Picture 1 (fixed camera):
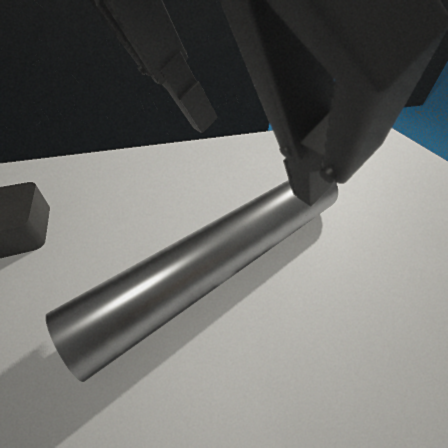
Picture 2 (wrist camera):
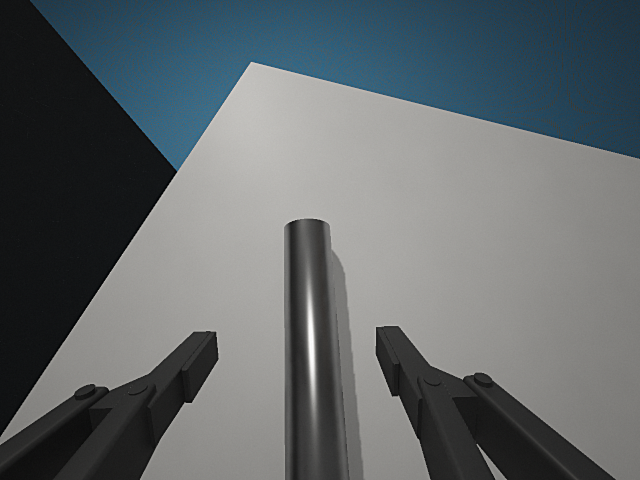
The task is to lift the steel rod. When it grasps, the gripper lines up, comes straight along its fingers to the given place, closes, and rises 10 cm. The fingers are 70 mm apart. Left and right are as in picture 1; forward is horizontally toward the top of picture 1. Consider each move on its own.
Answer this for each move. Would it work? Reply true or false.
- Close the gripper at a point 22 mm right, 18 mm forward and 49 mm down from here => false
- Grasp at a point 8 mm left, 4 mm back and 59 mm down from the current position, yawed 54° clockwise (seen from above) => false
